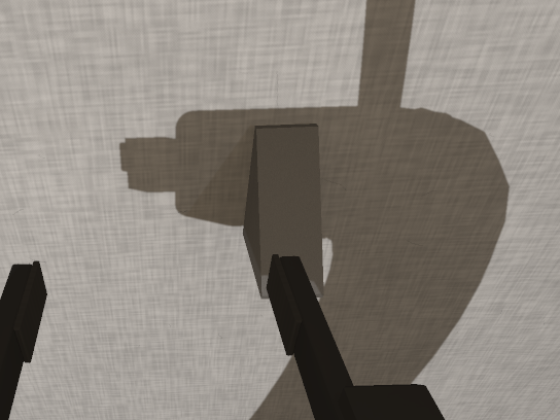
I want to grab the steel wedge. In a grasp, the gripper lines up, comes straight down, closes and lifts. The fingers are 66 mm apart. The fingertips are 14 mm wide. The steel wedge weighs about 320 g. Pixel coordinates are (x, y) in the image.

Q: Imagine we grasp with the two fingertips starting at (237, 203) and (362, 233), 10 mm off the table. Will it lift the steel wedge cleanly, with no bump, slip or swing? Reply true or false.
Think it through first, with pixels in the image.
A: Way in: clear.
The fingers overlap it by 33 mm from their tips.
Width at the pads: 29 mm
Once gripped, the pads press on it about 10° from head-on.
Weight: about 320 g
Center of mass: (281, 217), 3 mm horizontally from the middle of where it's gripped
The pads can hold that.
Answer: true
